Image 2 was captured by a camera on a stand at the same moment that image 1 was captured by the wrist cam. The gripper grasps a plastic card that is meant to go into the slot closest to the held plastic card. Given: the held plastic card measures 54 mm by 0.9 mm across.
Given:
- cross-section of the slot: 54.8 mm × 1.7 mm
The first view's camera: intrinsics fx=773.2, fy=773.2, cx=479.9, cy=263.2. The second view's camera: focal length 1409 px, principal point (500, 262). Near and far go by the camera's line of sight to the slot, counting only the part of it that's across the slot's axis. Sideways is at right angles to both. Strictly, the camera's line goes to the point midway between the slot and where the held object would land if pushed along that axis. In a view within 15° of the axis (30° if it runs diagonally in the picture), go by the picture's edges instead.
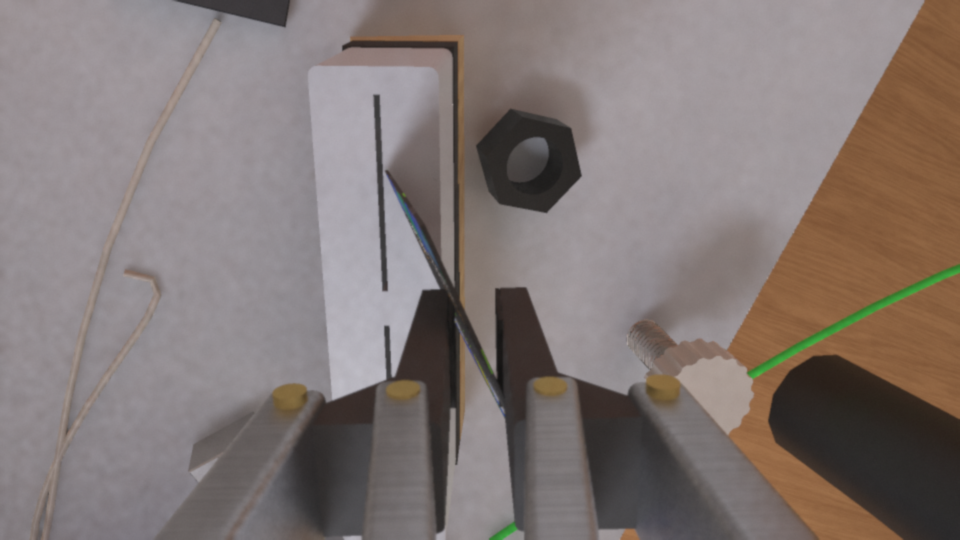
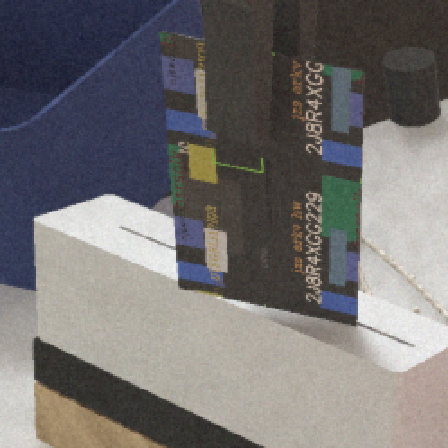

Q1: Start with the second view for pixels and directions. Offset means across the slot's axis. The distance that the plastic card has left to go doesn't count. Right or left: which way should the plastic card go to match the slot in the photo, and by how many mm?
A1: Right, 21.0 mm

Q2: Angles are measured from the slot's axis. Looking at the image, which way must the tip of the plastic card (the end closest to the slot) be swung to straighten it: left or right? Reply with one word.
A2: left

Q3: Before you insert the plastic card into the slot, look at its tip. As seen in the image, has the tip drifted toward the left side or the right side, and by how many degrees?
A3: The right side, 2 degrees

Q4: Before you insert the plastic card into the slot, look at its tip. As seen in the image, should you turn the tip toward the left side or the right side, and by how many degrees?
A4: The left side, 2 degrees

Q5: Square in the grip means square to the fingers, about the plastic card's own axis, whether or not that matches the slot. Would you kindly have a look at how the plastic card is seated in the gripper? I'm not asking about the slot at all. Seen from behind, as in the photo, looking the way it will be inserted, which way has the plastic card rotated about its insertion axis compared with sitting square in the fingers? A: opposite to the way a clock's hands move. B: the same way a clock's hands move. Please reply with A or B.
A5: A

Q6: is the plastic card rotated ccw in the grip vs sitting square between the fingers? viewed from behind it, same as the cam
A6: yes

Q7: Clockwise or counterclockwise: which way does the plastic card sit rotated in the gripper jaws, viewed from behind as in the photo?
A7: Counterclockwise

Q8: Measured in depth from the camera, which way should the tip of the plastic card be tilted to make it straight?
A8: Toward the camera

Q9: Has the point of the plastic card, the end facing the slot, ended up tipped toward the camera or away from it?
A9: Away from it

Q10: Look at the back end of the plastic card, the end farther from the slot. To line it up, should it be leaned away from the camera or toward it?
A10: Away

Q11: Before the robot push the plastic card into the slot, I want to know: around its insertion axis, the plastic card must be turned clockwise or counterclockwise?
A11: Clockwise

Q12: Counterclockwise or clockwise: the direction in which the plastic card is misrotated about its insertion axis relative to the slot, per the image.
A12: counterclockwise
